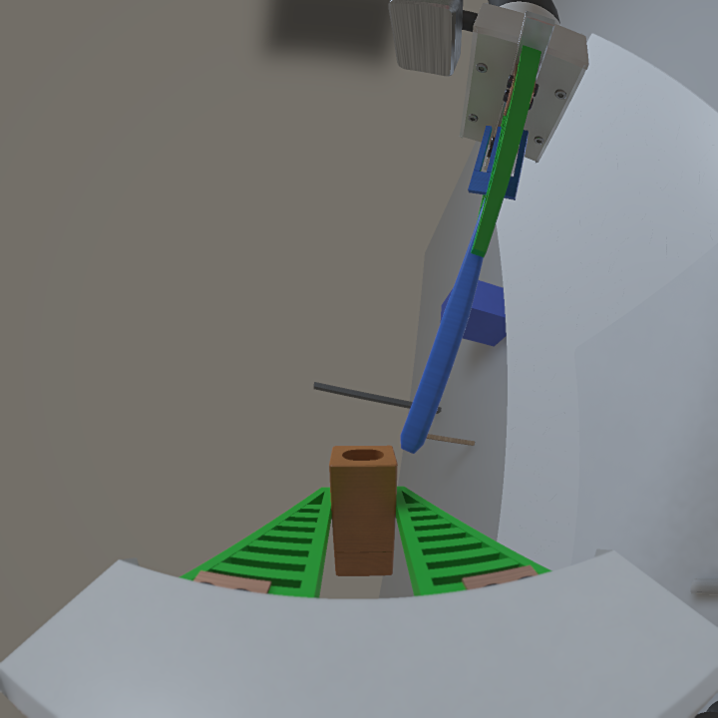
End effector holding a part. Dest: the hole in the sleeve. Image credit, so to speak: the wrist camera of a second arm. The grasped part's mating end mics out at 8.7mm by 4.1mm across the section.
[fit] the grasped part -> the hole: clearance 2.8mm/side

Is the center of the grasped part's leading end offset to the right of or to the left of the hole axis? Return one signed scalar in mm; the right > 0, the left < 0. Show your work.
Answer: Leading end at x=407, y=450, hole at x=363, y=454
Gap along the axis ≈ 1.7 mm
Pushed straight in, it lands at x=407, y=455
Its miss has a component of 44.6 px to the right
Scale that way ≈ 2.96 px/mm
Offset = 44.6 / 2.96 = 15.1 mm
So: 15.1
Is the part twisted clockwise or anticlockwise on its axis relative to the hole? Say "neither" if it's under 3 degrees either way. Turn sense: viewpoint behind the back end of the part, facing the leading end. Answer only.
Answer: Clockwise
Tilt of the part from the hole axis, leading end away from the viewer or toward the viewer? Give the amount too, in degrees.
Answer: 7 degrees toward
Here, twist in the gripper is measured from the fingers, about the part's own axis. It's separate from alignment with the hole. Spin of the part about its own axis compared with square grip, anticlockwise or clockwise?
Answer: Clockwise
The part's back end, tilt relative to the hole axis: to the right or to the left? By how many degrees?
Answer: 19 degrees right
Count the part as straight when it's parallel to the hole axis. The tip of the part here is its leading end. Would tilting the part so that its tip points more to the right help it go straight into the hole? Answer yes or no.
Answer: yes
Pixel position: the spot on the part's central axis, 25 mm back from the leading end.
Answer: x=433, y=381
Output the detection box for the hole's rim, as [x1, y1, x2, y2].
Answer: [342, 449, 383, 460]
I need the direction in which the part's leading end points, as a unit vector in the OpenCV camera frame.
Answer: [-0.33, 0.94, 0.01]
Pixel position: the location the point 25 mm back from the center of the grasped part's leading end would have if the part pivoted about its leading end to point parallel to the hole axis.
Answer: x=409, y=377
